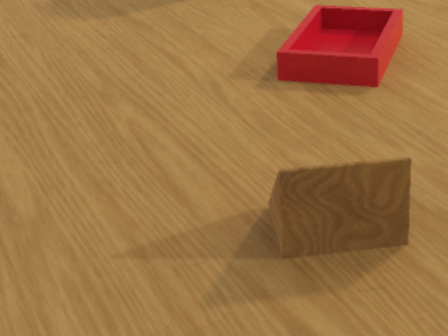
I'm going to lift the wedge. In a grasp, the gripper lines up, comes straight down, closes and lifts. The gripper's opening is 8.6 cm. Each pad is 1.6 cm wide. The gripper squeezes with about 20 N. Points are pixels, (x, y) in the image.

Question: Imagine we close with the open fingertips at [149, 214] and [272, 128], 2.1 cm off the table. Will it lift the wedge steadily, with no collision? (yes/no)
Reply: no
